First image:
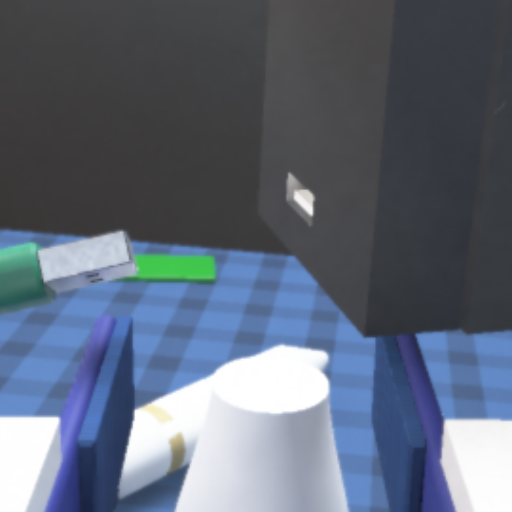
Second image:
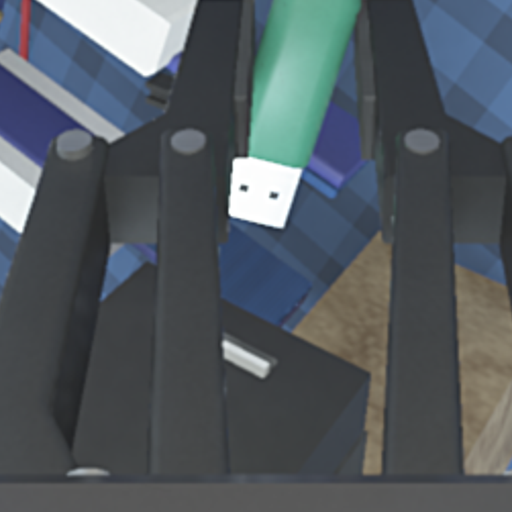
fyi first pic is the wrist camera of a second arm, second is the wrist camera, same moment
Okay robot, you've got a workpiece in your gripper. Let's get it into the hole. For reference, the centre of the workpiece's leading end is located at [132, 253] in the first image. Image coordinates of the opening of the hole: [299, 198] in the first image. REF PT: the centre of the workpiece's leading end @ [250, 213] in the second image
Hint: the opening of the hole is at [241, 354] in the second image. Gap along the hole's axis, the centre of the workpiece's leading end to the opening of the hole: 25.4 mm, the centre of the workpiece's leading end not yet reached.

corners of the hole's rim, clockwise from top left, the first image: [288, 171], [313, 195], [311, 227], [286, 201]
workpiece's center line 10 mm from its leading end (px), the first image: [60, 269]
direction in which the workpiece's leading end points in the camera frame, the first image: [0.97, -0.22, 0.13]
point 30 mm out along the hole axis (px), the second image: [249, 218]
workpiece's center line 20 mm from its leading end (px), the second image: [282, 112]
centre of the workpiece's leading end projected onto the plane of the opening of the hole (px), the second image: [243, 325]
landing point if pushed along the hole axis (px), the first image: [304, 244]
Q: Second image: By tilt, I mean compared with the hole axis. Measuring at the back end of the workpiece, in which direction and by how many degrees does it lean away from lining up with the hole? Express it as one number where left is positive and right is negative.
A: -12.7°
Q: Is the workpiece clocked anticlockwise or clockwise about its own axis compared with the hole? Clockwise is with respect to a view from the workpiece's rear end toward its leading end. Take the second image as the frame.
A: anticlockwise
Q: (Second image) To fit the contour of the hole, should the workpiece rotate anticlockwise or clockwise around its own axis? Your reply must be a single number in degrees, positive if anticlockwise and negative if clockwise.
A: -31.2
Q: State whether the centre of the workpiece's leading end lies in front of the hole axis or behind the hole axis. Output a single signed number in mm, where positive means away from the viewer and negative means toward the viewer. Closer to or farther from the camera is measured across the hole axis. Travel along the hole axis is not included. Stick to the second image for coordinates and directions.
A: 7.0
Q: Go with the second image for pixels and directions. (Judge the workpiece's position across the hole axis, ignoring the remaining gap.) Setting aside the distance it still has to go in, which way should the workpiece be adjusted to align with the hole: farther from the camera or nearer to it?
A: Nearer
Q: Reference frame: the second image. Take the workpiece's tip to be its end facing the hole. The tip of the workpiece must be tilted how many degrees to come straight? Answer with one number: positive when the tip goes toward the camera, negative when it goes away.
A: -8.1°
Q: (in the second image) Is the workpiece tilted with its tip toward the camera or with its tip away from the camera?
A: It's tilted 8.1° with its tip toward the camera.
